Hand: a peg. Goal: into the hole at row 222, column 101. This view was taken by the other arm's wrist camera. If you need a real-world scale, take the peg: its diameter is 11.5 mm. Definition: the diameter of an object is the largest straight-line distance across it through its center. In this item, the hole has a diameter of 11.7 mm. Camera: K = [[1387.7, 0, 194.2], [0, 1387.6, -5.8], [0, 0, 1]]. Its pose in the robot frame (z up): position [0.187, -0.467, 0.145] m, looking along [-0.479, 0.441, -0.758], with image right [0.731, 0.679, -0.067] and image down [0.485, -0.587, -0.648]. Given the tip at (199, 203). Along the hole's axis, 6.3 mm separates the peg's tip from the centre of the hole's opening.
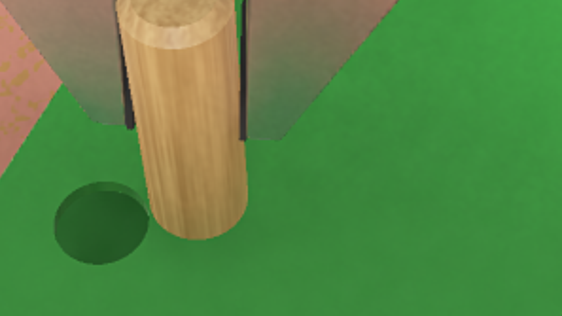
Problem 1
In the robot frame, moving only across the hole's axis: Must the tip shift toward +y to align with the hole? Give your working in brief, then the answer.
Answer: Move to the right ≈ -11.9 mm, along [0.61, 0.79, 0.00]
Move away from the viewer ≈ 3.8 mm, along [-0.79, 0.61, 0.00]
y: -11.9 × 0.79 + 3.8 × 0.61 = -7.1 mm
=> no

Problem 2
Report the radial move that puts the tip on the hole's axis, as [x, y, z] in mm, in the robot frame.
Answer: [-10.3, -7.1, 0.0]

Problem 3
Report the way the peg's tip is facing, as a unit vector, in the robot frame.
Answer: [0.00, 0.00, -1.00]

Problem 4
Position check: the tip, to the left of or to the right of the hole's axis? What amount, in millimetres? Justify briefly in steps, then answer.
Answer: Tip at (199, 203), hole at (101, 222)
Gap along the axis ≈ 6.3 mm
Pushed straight in, it lands at (202, 231)
Its miss has a component of 98.5 px to the right
Scale that way ≈ 8.29 px/mm
Offset = 98.5 / 8.29 = 11.9 mm
=> 11.9 mm right

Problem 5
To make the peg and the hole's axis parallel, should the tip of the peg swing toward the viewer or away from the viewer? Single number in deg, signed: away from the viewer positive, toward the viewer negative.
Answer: 0

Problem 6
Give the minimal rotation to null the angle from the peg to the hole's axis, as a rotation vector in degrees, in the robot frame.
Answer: [0, 0, 0]

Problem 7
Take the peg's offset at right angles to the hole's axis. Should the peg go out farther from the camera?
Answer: Yes

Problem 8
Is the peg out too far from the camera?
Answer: No

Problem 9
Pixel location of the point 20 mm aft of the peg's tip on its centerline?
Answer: (187, 102)

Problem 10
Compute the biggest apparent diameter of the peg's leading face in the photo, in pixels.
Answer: 73

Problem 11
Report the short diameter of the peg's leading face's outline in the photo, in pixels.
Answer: 62

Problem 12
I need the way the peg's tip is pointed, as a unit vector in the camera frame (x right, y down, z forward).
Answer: [0.07, 0.65, 0.76]
